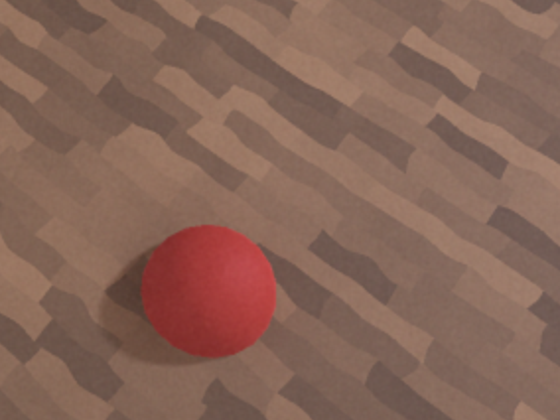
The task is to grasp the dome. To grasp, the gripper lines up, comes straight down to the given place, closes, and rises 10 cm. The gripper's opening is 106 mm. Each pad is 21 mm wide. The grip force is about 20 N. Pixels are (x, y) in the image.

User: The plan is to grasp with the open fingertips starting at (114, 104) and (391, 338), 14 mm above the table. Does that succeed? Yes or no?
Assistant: No
